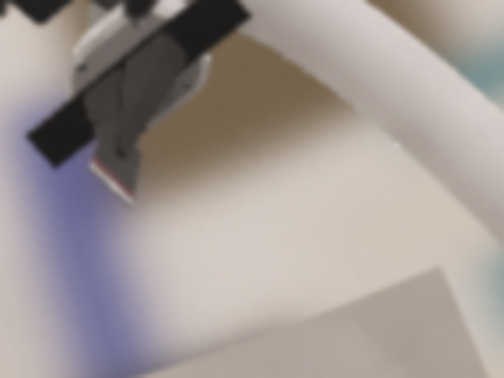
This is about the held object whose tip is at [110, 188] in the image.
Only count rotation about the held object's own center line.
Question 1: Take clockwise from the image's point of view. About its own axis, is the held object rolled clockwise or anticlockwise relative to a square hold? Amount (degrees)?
5° anticlockwise
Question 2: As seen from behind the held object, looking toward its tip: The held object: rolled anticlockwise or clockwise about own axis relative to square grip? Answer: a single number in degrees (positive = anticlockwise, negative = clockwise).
-5
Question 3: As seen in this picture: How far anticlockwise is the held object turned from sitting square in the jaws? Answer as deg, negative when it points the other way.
5
